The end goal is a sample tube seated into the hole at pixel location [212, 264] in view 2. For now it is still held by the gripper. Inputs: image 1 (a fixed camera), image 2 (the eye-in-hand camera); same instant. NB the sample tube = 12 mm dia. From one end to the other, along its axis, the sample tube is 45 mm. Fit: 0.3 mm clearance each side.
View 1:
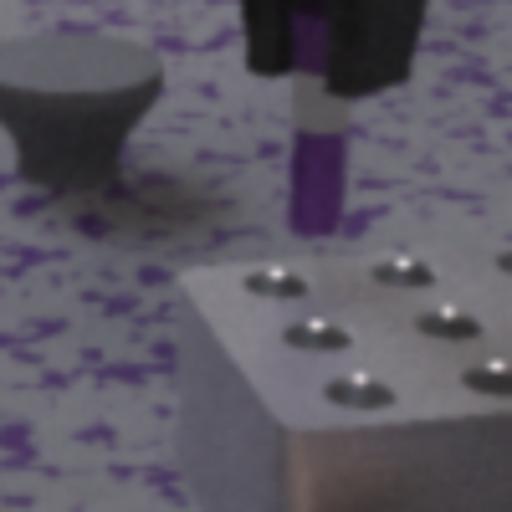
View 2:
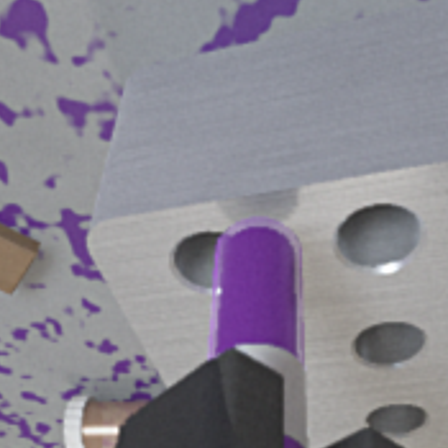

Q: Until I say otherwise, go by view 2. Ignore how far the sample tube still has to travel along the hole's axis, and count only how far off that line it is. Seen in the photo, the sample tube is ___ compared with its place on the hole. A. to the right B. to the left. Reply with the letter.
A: A

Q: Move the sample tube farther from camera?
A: Yes

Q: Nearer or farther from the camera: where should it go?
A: farther
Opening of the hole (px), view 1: (278, 284)
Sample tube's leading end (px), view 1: (314, 232)
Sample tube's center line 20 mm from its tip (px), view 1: (319, 136)
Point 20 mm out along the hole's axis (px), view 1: (282, 188)
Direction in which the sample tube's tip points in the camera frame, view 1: [-0.02, 0.93, 0.37]
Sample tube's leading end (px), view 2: (258, 248)
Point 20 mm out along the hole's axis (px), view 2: (202, 366)
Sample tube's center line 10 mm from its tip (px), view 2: (257, 300)
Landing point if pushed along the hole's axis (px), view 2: (260, 214)
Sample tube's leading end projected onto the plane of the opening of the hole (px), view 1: (313, 264)
